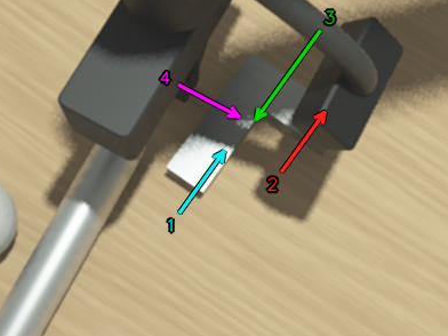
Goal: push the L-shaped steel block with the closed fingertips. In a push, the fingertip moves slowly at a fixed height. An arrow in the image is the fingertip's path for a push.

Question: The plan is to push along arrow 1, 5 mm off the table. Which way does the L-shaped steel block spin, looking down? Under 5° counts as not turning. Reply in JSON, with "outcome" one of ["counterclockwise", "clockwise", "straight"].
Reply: {"outcome": "straight"}
